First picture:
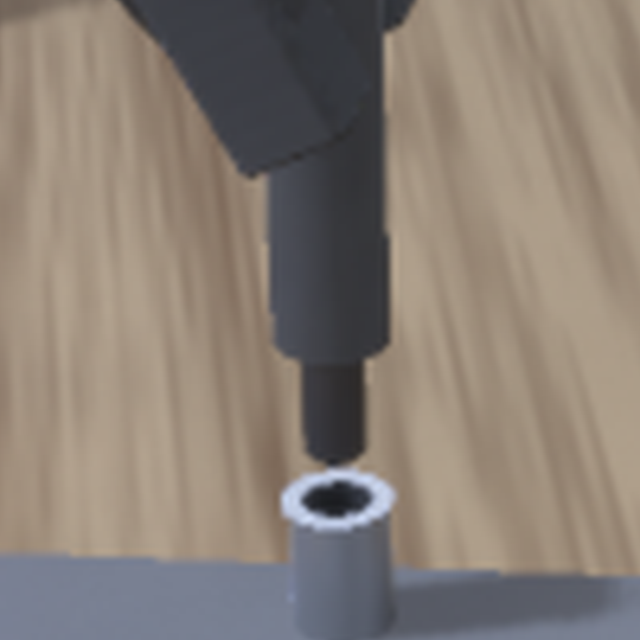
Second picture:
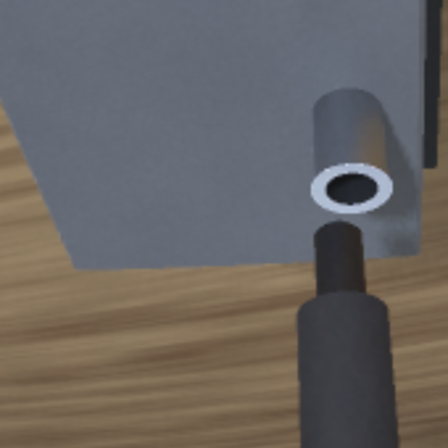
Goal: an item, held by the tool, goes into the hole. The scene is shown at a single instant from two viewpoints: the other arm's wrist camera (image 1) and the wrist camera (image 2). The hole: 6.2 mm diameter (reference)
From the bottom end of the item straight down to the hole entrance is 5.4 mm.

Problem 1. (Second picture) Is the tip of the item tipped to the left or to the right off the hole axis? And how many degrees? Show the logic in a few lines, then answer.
Tip at [337, 230]
20 mm back along its center line: [346, 389]
If it were straight, that would be at [343, 388]
The difference has a component of 3.1 px to the right
At about 9.76 px/mm, that's 3.1 / 9.76 = 0.3 mm
Its rear end leans asin(0.3 / 20) = 1° that way, so its tip points to the left
Answer: 1° left

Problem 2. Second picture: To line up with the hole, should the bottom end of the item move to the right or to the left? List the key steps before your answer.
Tip at [337, 230], hole at [351, 189]
Gap along the axis ≈ 5.4 mm
Pushed straight in, it lands at [336, 192]
Its miss has a component of 15.5 px to the left
Scale that way ≈ 8.56 px/mm
Offset = 15.5 / 8.56 = 1.8 mm
Answer: Right
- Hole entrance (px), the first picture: [337, 499]
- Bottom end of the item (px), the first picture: [335, 455]
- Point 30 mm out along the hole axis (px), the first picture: [316, 177]
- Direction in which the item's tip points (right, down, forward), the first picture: [-0.02, 0.81, 0.59]
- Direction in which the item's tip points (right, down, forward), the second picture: [-0.02, -0.73, 0.68]
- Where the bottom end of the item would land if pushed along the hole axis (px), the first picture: [339, 510]
